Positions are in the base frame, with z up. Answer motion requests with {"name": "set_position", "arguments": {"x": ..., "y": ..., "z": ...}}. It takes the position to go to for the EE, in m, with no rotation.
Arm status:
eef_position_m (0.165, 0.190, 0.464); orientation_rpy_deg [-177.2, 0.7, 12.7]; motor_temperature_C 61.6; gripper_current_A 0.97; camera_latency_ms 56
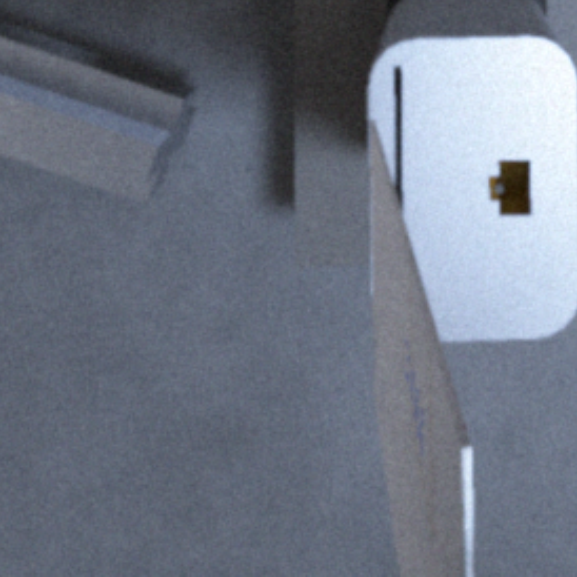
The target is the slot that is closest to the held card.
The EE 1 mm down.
{"name": "set_position", "arguments": {"x": 0.165, "y": 0.190, "z": 0.463}}
